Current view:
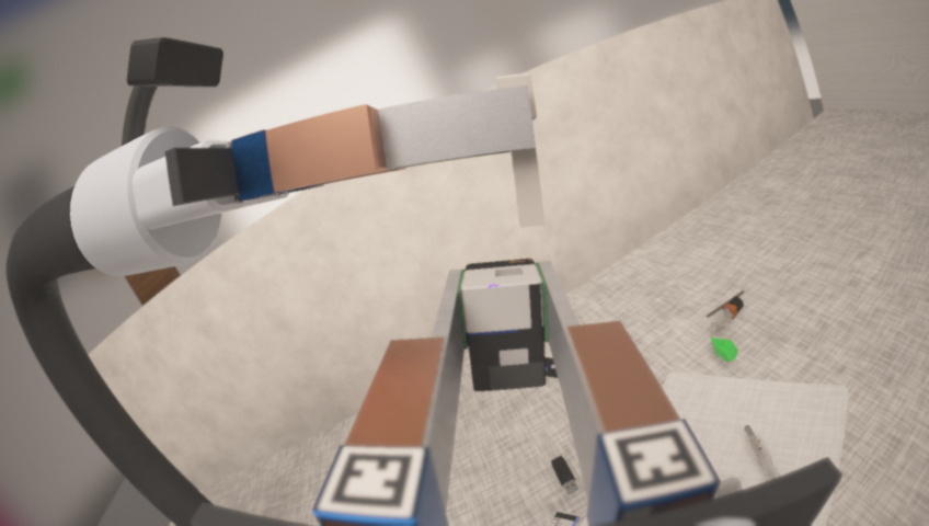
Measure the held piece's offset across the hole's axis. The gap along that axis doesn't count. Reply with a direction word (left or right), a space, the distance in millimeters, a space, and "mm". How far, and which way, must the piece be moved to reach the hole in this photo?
left 10 mm
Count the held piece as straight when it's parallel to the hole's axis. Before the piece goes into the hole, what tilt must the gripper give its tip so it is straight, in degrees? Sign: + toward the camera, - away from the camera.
-2.0°
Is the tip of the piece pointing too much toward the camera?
Yes
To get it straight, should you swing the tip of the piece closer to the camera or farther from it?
farther
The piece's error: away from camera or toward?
Away from the camera.
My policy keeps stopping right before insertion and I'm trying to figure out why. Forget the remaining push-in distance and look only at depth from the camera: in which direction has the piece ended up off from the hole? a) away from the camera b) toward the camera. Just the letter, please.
a
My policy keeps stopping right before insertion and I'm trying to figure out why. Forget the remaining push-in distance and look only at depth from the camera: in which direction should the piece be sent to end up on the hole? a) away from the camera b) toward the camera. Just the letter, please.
b
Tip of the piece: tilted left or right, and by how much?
Right by 2.0°
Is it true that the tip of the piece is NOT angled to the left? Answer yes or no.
yes
